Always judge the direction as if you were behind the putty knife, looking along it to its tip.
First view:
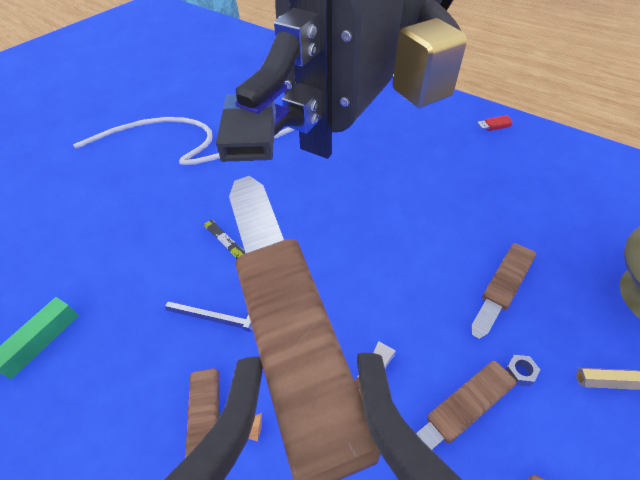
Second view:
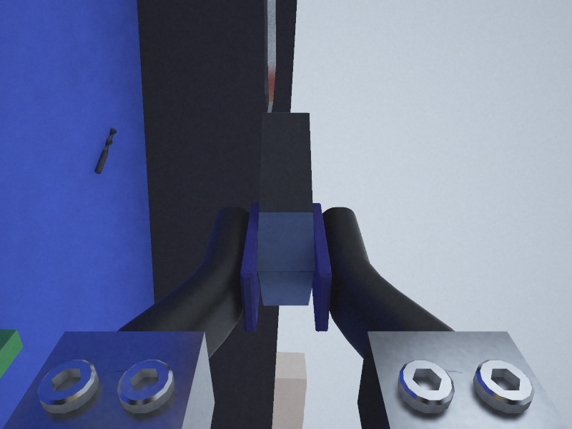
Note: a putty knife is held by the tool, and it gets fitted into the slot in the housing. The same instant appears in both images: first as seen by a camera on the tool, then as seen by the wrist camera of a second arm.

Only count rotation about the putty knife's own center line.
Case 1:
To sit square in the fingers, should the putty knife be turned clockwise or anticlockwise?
clockwise
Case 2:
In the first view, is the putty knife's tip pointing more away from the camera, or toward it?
away
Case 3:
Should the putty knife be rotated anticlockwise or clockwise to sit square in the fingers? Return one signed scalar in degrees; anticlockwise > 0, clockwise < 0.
-6.0
